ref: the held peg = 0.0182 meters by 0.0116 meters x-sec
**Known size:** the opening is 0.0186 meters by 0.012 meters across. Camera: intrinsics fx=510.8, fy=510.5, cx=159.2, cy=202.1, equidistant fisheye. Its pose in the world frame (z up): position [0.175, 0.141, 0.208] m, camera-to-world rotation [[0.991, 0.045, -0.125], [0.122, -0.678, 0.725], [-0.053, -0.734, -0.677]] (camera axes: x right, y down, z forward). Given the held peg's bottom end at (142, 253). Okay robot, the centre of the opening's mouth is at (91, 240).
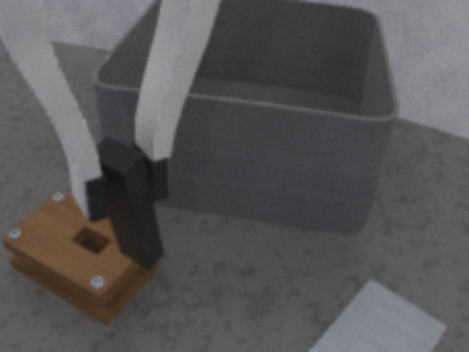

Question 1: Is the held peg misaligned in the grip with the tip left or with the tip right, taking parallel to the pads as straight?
right

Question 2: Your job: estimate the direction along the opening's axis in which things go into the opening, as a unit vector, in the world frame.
[0.00, 0.00, -1.00]

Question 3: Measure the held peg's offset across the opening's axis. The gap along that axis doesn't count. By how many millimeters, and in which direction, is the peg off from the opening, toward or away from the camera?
23.5 mm toward the camera

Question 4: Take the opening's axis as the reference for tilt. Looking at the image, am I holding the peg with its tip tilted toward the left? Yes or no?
No

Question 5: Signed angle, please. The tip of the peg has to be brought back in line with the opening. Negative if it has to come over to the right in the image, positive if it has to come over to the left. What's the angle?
6°

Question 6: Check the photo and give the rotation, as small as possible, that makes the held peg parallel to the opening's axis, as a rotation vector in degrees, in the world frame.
[-8, 3, 0]

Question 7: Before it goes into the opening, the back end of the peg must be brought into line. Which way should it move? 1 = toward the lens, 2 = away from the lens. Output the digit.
2

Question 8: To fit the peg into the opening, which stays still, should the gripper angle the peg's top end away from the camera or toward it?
Angle the top end 7 degrees away from the camera.

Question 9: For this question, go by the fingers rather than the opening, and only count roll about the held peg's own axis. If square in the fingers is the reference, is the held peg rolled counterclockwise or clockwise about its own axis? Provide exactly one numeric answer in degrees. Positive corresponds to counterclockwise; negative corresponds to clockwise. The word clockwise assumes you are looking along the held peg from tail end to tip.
25

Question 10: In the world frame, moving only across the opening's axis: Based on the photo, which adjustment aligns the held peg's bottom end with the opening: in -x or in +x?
-x

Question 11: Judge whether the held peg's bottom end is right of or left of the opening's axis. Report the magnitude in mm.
right, 23.0 mm

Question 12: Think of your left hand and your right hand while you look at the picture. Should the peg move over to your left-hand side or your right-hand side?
It should move over to the left-hand side.

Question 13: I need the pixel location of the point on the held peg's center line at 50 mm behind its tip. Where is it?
(121, 180)

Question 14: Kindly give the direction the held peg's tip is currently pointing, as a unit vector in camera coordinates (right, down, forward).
[0.13, 0.63, 0.77]

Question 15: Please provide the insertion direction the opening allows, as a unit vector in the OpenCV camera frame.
[0.05, 0.73, 0.68]

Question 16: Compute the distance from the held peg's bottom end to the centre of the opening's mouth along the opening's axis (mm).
10.4 mm

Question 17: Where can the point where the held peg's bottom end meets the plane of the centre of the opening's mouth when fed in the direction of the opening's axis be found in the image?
(143, 267)

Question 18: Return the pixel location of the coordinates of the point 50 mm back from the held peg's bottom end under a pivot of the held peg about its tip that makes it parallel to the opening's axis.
(132, 167)
